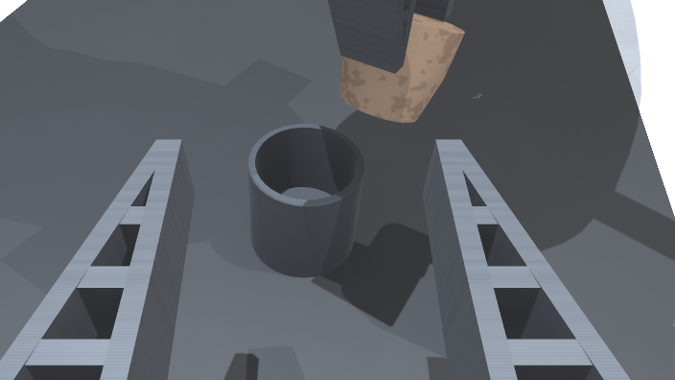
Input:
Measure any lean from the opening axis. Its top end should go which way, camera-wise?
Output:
Toward the camera.
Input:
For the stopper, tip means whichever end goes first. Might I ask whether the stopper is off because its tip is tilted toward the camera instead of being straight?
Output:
Yes
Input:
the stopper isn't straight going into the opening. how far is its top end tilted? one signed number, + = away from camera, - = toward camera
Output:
+22°
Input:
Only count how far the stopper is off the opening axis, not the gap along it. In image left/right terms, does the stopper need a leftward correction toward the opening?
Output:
Yes
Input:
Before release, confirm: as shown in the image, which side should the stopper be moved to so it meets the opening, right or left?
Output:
Left
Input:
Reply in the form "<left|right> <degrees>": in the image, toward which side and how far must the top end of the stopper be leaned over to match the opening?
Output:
left 11
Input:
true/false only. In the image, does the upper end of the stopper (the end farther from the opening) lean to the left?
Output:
false
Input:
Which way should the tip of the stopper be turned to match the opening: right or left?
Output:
Right
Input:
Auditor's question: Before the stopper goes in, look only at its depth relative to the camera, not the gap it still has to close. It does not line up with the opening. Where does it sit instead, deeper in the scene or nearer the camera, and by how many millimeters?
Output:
Deeper in the scene, 11.9 mm
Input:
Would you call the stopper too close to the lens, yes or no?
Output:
No
